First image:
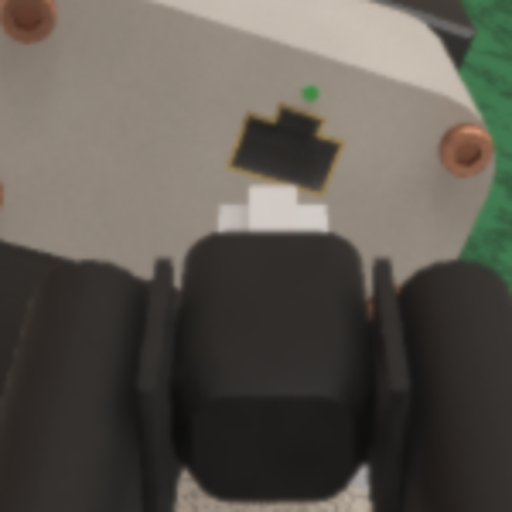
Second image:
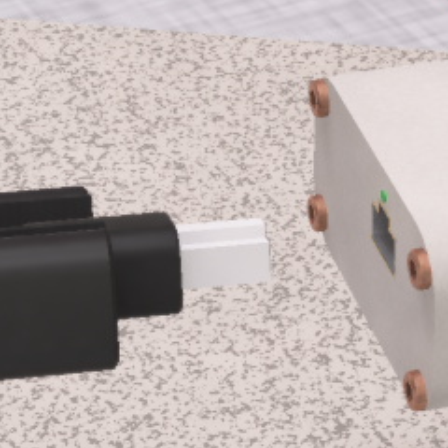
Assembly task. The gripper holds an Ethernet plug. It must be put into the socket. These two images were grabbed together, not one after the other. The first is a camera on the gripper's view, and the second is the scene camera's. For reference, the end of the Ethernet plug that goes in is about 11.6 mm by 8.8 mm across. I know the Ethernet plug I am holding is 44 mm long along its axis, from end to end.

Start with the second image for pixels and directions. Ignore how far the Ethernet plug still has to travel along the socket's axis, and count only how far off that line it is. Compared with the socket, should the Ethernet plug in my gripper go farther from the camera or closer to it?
It should go closer to the camera.
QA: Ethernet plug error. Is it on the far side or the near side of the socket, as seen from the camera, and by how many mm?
Far side, 3.4 mm
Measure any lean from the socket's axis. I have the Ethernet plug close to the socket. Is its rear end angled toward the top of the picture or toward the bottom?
Top
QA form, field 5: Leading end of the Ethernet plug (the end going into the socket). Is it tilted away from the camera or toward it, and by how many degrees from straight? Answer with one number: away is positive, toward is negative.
-5°
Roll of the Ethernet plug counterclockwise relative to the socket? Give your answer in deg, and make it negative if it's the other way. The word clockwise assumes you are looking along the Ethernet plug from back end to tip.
20
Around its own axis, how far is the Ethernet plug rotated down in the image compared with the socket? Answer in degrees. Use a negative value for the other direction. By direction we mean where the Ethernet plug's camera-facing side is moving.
-20
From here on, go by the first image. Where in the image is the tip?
(273, 231)
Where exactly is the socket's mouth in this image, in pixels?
(285, 155)
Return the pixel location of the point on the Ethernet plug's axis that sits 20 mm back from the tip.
(273, 317)
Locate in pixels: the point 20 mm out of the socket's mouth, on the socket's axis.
(304, 231)
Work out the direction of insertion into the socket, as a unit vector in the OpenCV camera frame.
[-0.10, -0.56, 0.82]
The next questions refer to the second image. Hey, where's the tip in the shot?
(265, 253)
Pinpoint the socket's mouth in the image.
(383, 239)
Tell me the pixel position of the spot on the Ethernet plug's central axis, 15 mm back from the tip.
(174, 261)
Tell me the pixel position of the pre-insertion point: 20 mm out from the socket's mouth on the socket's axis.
(266, 257)
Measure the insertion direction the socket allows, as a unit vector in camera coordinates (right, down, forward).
[0.96, -0.13, 0.25]
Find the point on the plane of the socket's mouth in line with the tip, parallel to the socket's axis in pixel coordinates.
(377, 236)
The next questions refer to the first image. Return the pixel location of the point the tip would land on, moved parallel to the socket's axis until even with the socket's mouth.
(257, 157)
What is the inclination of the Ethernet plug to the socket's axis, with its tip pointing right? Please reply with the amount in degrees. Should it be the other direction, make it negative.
5
